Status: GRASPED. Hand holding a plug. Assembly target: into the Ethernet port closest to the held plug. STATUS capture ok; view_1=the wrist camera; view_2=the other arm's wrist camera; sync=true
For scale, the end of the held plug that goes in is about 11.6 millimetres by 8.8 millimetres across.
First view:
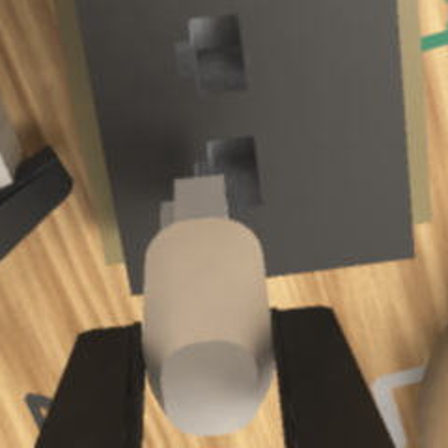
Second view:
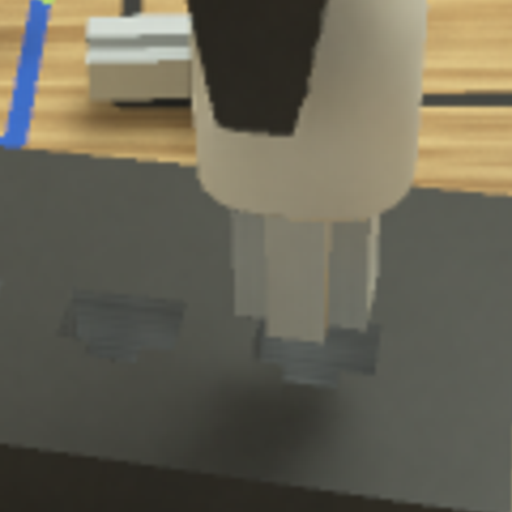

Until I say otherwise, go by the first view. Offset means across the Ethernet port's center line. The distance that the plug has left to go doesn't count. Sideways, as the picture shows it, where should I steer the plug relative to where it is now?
Further right
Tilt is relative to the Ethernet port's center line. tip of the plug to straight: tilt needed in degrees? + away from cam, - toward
-2°
